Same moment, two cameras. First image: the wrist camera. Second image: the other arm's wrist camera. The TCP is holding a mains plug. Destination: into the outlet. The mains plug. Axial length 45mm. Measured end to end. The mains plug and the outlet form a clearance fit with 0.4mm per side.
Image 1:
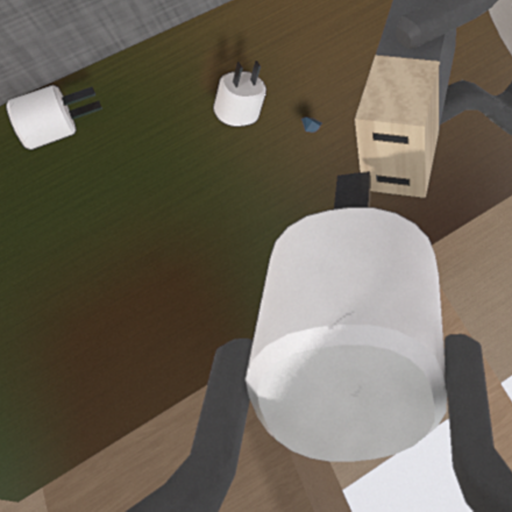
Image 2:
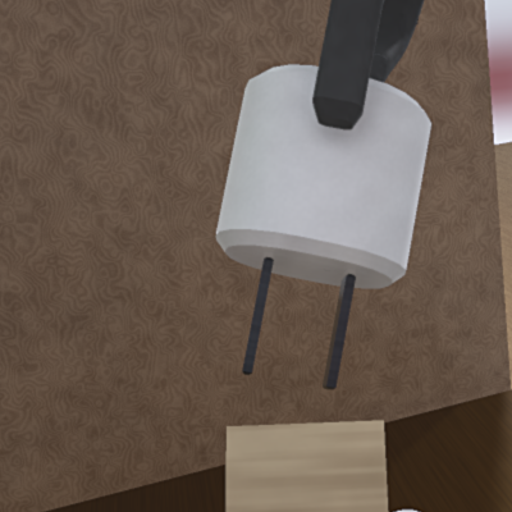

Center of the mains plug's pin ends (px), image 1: (360, 200)
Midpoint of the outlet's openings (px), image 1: (391, 160)
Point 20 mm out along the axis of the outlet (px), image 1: (370, 243)
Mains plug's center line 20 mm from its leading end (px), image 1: (355, 276)
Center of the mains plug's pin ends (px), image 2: (287, 382)
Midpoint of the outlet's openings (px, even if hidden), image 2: (307, 431)
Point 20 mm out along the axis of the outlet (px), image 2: (305, 301)
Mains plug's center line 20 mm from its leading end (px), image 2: (311, 255)
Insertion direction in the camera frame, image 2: [0.05, 0.96, -0.29]
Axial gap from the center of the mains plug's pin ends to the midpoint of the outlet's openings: 8.6 mm
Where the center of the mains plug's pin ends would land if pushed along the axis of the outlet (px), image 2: (288, 437)
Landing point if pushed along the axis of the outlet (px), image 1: (369, 167)

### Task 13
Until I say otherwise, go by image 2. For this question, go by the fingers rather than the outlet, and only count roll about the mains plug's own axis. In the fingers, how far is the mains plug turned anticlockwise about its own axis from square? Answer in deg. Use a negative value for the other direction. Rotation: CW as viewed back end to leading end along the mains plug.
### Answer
8.2

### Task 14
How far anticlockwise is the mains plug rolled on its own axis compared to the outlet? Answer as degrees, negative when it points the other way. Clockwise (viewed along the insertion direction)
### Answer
8.2

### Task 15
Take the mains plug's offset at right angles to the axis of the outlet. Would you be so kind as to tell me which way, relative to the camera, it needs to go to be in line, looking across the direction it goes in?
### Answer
Toward the camera

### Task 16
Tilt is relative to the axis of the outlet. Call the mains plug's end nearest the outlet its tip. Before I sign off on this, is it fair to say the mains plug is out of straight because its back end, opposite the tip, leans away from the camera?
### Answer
No

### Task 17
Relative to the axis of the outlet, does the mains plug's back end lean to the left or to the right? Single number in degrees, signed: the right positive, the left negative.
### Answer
11.4

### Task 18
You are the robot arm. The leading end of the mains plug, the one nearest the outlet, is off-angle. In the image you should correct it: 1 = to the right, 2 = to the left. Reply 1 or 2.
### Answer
1
